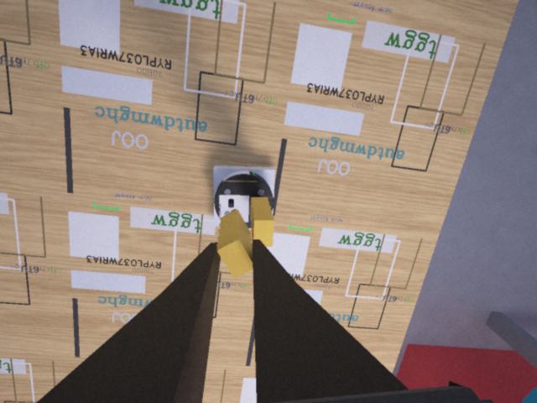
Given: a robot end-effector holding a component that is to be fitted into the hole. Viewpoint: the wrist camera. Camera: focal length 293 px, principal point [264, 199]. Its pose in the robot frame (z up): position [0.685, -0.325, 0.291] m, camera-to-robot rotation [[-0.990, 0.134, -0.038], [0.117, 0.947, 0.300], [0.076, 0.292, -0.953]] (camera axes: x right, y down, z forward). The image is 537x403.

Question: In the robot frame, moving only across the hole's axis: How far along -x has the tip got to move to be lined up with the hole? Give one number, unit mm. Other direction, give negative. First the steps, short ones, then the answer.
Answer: Move right ≈ -3.7 mm, along [-0.98, 0.22, 0.00]
Move to the far side ≈ 0.0 mm, along [0.22, 0.98, 0.00]
x: -3.7 × -0.98 + 0.0 × 0.22 = 3.6 mm
So: -3.6
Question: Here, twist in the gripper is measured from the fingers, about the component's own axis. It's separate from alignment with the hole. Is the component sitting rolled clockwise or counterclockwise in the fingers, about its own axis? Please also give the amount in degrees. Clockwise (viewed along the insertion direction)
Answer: 23 degrees counterclockwise
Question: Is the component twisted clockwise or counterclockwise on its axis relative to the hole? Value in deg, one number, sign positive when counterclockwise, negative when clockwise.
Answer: 29
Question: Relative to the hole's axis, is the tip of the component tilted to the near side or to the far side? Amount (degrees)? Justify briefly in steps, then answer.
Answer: Tip at [235, 213]
50 mm back along its center line: [236, 241]
If it were straight, that would be at [233, 244]
The difference has a component of 2.4 px to the near side
At about 1.66 px/mm, that's 2.4 / 1.66 = 1.4 mm
Its back end leans asin(1.4 / 50) = 2° that way, so its tip points to the far side
So: 2 degrees to the far side
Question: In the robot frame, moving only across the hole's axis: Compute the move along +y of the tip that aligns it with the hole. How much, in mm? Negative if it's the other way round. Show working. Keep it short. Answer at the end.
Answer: Move right ≈ -3.7 mm, along [-0.98, 0.22, 0.00]
Move to the far side ≈ 0.0 mm, along [0.22, 0.98, 0.00]
y: -3.7 × 0.22 + 0.0 × 0.98 = -0.8 mm
So: -0.8
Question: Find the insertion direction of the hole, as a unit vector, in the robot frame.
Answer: [0.00, 0.00, -1.00]
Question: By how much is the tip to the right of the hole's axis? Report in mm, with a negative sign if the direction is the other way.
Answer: 3.7
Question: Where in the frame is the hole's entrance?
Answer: [231, 203]
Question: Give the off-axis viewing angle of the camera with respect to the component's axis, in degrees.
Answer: 18
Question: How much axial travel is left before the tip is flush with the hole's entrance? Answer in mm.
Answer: Can't tell exactly from this far: roughly 14 to 38 mm. A closer look would help.
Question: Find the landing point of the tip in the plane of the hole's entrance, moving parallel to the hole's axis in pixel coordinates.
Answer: [235, 203]
